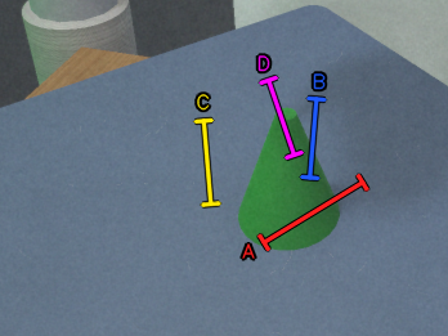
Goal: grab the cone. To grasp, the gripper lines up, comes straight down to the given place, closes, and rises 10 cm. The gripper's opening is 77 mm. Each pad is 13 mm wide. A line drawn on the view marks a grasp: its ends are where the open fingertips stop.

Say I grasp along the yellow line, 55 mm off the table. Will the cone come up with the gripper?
No.
